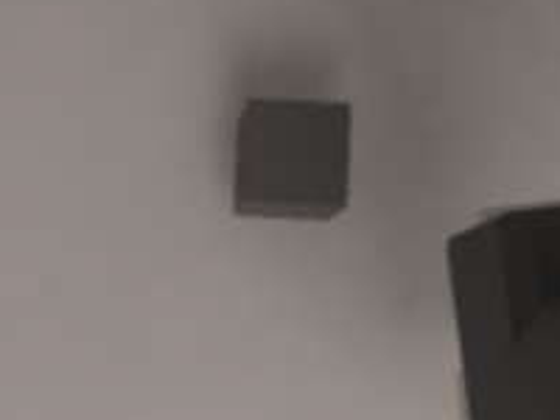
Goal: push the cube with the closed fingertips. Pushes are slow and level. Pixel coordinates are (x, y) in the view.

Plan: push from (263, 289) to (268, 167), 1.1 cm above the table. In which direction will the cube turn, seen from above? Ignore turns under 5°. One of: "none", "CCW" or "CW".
CW
